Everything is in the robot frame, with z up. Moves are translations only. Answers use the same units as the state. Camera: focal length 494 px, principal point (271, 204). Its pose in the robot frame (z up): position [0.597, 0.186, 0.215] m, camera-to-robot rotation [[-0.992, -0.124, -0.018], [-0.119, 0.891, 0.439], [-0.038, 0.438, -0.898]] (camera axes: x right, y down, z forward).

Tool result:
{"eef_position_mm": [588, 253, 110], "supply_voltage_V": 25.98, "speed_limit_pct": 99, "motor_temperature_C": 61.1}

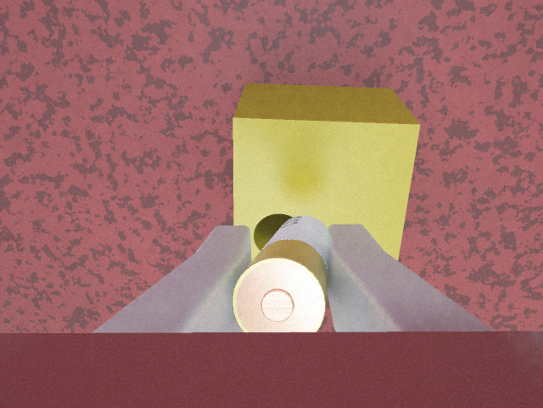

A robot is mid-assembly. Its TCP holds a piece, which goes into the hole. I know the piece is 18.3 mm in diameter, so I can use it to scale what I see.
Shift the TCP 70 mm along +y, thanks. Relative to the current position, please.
[0, 70, 0]
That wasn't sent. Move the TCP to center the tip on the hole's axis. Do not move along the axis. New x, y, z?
[595, 265, 110]
